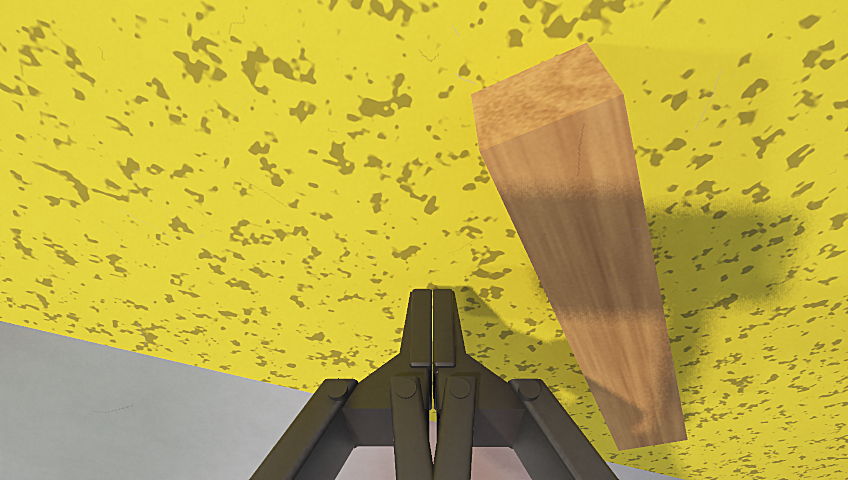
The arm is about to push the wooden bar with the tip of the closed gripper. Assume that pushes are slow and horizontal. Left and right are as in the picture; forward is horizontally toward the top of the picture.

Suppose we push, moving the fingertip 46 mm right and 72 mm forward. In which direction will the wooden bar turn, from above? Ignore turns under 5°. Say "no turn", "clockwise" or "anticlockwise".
clockwise

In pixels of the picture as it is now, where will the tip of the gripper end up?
[702, 65]

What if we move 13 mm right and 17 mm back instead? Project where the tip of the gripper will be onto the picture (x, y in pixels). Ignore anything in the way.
[471, 347]
